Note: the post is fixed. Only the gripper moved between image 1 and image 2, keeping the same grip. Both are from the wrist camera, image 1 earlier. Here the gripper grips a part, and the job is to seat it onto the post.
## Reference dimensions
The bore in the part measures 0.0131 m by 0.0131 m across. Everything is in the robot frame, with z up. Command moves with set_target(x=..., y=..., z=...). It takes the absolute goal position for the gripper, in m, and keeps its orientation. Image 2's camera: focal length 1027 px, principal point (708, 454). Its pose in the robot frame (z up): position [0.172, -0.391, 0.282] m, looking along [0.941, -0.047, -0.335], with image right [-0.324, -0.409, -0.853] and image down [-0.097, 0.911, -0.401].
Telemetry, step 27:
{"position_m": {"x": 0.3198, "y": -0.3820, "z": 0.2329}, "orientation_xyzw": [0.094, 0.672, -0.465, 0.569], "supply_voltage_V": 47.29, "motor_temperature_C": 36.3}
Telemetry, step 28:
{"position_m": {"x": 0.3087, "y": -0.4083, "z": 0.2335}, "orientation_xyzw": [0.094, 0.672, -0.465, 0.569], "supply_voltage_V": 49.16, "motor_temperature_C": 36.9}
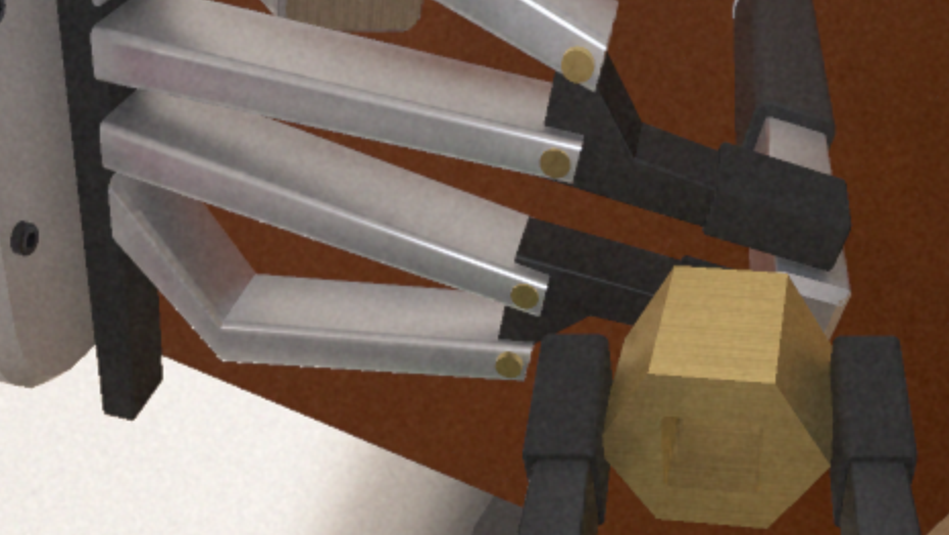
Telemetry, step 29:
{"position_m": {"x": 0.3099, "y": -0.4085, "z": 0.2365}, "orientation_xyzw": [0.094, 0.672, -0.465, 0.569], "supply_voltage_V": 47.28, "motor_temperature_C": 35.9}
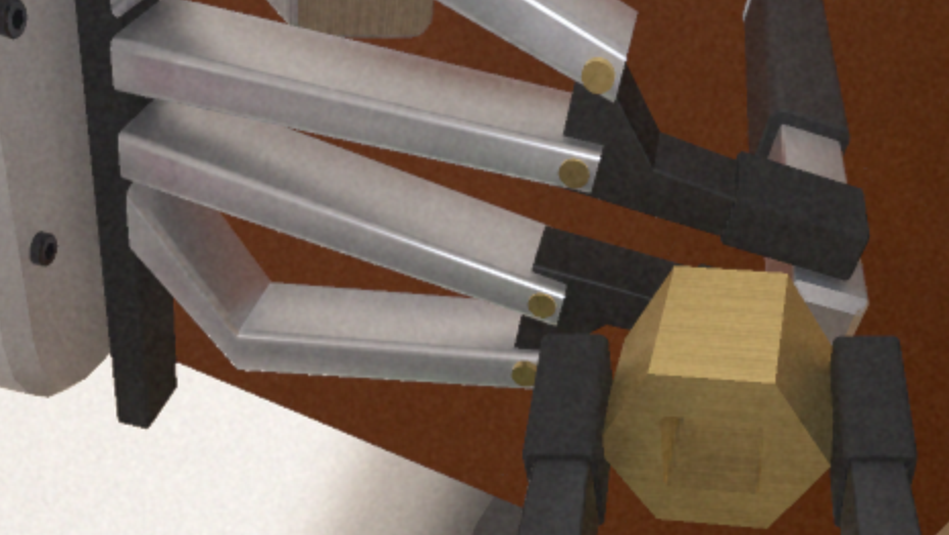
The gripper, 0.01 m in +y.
set_target(x=0.3099, y=-0.3985, z=0.2365)
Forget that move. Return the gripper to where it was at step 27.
set_target(x=0.3198, y=-0.3820, z=0.2329)
